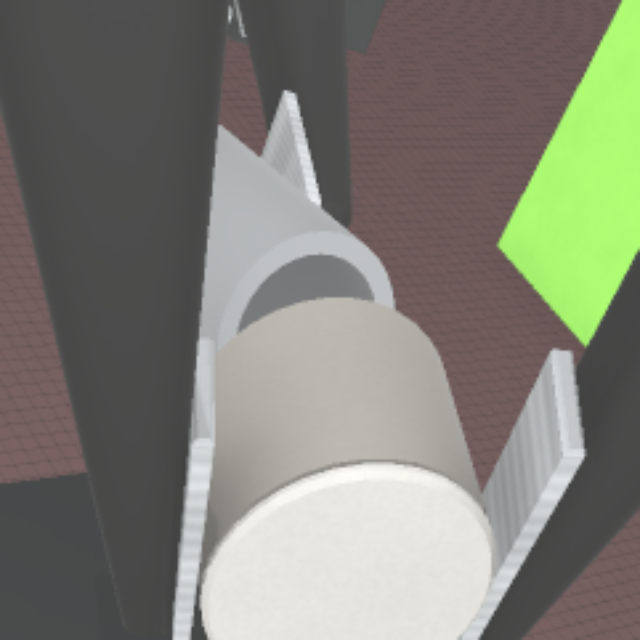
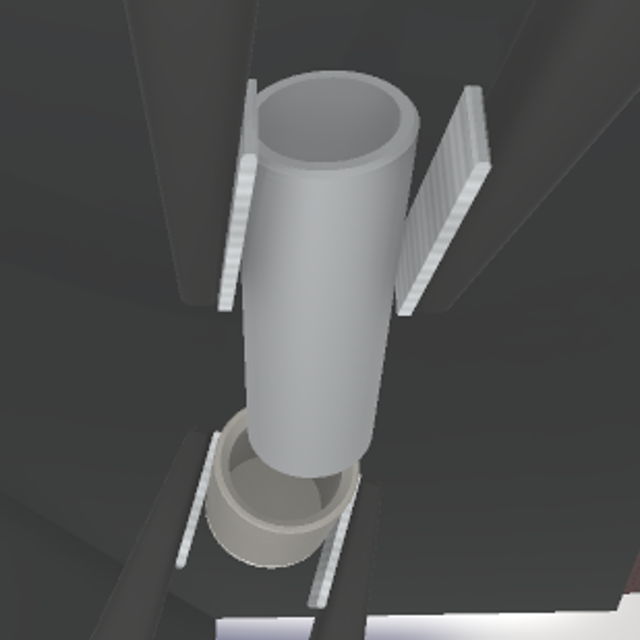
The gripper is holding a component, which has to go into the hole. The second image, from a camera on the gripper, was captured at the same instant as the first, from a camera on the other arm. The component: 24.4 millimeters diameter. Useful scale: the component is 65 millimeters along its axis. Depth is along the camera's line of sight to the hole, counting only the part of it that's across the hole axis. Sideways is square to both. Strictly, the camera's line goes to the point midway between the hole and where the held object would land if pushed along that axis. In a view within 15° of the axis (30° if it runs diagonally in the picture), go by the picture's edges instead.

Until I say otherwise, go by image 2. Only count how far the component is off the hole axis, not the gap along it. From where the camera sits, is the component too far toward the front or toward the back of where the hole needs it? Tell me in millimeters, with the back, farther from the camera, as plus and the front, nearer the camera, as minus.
+1 mm
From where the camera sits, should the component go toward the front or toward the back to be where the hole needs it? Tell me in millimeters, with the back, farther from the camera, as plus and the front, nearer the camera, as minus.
-1 mm
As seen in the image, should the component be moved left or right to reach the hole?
Left
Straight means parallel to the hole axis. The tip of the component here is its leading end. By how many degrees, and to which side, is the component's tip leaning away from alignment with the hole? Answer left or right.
13 degrees, right
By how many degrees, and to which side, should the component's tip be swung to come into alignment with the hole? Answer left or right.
13 degrees, left
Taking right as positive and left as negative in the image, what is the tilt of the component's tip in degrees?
13°
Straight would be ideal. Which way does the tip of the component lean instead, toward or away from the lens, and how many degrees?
Toward the lens, 11°
